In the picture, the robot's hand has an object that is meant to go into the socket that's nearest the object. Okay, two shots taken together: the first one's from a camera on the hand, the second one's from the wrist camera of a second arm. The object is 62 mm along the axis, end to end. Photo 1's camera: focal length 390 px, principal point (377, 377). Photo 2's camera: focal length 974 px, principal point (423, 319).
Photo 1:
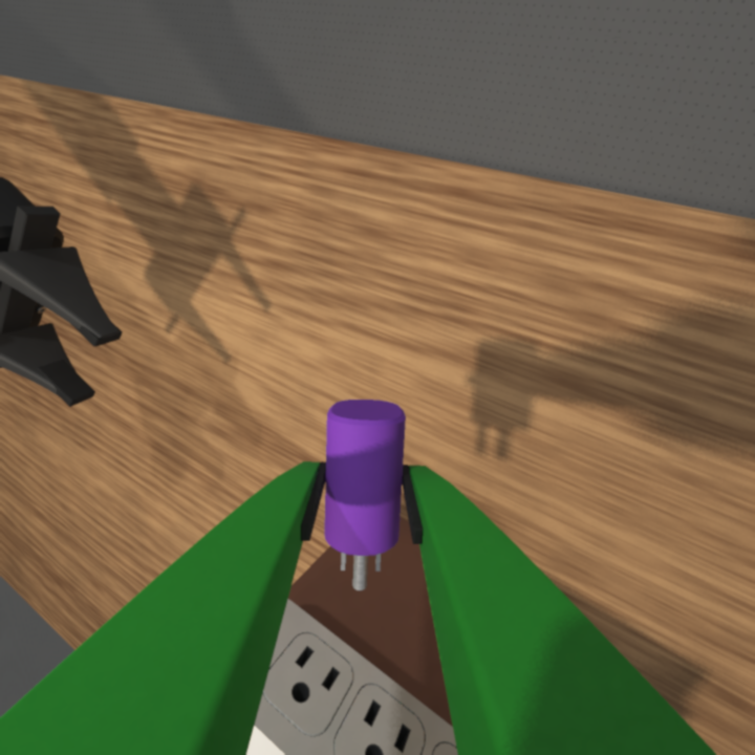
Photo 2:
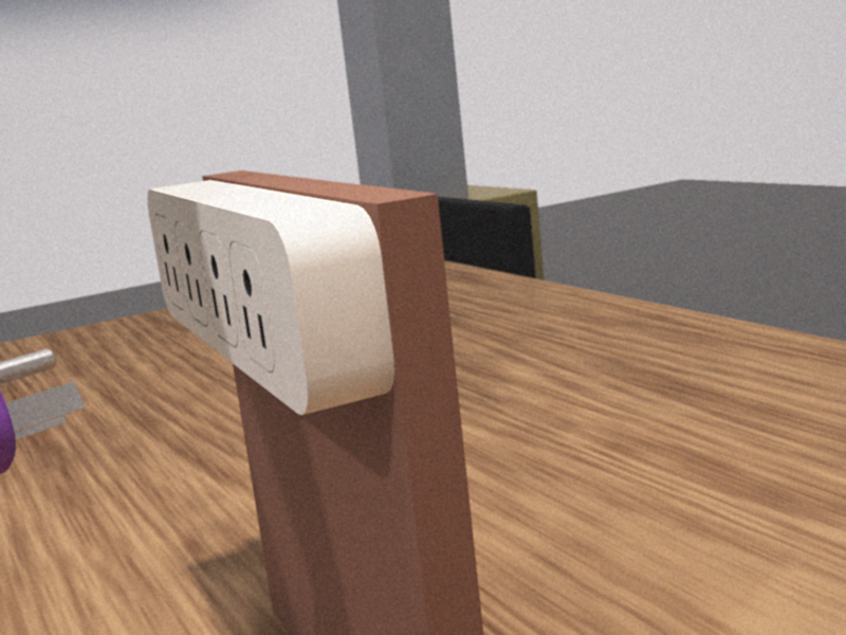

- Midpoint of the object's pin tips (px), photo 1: (360, 575)
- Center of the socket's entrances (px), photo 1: (310, 678)
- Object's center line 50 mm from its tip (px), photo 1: (365, 442)
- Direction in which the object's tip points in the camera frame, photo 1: [-0.04, 0.98, 0.17]
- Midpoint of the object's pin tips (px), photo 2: (61, 381)
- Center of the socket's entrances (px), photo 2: (251, 306)
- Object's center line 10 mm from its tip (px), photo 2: (18, 395)
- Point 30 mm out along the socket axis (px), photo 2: (125, 331)
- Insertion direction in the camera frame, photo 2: [0.89, -0.20, 0.41]
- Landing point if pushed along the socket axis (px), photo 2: (255, 339)
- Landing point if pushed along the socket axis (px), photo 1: (323, 661)

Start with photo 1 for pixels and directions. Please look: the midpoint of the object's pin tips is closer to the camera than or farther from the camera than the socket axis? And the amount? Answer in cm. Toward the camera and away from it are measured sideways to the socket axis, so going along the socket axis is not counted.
Farther, 0.83 cm

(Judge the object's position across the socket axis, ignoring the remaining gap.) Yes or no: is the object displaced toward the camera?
No

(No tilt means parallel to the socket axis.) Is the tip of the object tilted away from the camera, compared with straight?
No

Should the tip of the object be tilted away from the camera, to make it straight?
Yes

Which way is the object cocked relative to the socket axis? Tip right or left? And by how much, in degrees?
Right, 19°

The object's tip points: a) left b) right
b

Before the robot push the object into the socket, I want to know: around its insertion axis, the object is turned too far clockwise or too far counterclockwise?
Too far counterclockwise

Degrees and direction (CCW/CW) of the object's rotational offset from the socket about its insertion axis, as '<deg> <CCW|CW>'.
25 CCW
